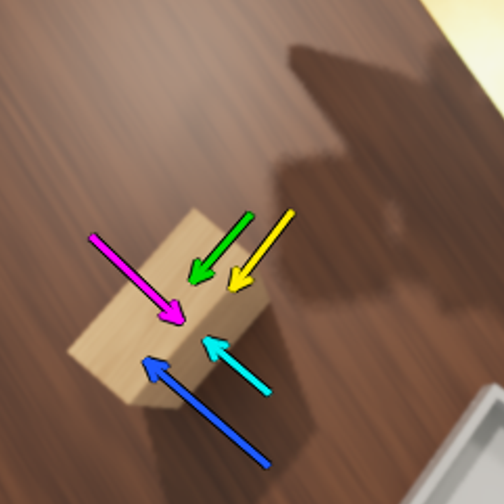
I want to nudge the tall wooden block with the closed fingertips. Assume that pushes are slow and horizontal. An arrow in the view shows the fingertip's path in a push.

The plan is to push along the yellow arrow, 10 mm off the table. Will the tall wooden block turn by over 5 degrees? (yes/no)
no
